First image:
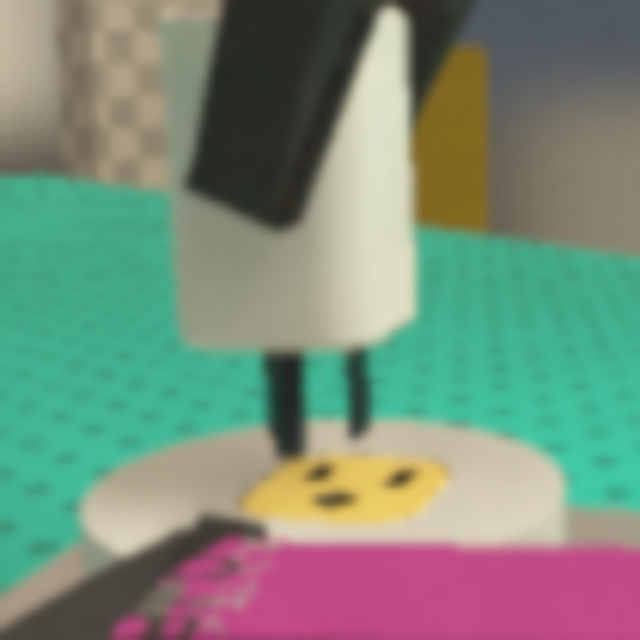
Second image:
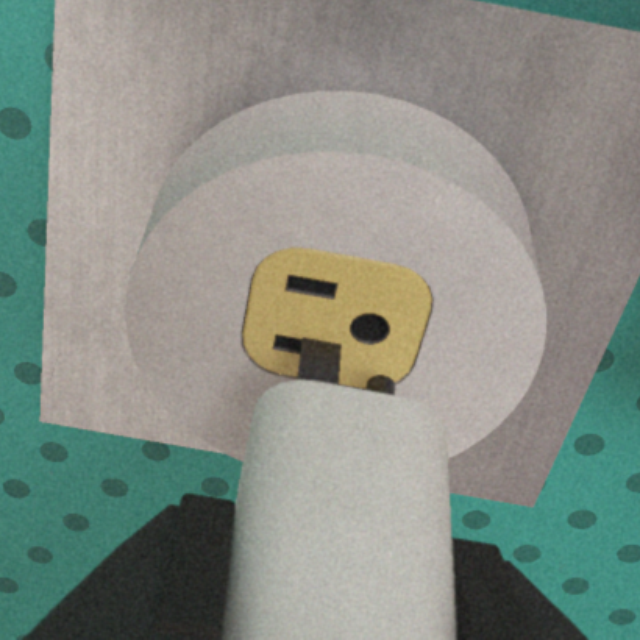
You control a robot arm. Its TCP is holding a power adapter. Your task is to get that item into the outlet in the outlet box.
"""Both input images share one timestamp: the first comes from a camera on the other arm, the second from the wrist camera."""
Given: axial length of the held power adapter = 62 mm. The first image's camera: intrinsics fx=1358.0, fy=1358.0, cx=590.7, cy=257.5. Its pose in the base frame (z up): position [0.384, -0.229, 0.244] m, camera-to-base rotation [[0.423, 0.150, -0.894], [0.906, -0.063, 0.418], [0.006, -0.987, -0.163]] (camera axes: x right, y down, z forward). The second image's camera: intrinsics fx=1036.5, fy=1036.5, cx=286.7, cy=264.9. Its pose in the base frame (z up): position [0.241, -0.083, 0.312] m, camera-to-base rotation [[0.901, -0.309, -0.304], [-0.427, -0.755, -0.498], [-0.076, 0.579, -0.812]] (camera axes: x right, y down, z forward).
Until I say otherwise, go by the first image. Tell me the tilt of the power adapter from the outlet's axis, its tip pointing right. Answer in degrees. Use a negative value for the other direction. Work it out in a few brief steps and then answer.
Tip at (307, 444)
30 mm back along its center line: (297, 241)
If it were straight, that would be at (301, 241)
The difference has a component of 5.0 px left
At about 7.16 px/mm, that's 5.0 / 7.16 = 0.7 mm
Its back end leans asin(0.7 / 30) = 1° that way, so its tip points right
=> 1

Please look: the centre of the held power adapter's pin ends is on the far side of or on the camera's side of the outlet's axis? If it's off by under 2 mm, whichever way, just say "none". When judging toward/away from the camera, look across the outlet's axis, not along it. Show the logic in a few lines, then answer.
The first image: tip at (307, 444), outlet at (348, 486)
The second image: tip at (345, 376), outlet at (335, 322)
Let g be the gap along the axis, d the offset away from the first image's camera, and s the offset to the right in the first image
s ≈ -5.8 mm
In the first image it looks 6.4 mm out along the axis: 0.95 g + 0.32 d = 6.4
In the second image it looks 2.2 mm across the axis (right is positive): -0.98 d - 0.22 s = 2.2
Solving: g = 7.1 mm, d = -0.9 mm
=> none

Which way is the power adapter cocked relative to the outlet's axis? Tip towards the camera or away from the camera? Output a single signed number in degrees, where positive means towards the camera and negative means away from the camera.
1
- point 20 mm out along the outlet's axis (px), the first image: (345, 355)
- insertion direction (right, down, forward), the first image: [-0.01, 0.99, 0.16]
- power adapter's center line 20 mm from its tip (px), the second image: (339, 469)
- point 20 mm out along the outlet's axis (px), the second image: (329, 406)
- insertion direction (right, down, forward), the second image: [0.08, -0.58, 0.81]
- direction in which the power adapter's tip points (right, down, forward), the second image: [0.09, -0.60, 0.80]
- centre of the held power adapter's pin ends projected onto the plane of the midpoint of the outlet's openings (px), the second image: (346, 348)
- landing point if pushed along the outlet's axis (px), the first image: (309, 490)

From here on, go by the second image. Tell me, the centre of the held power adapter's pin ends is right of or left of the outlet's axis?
right

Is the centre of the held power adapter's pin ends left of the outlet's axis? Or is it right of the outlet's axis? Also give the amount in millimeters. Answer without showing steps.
2.2 mm right

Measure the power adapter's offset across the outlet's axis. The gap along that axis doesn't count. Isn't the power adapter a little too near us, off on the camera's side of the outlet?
No

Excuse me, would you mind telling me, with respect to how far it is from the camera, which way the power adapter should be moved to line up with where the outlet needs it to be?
Nearer the camera
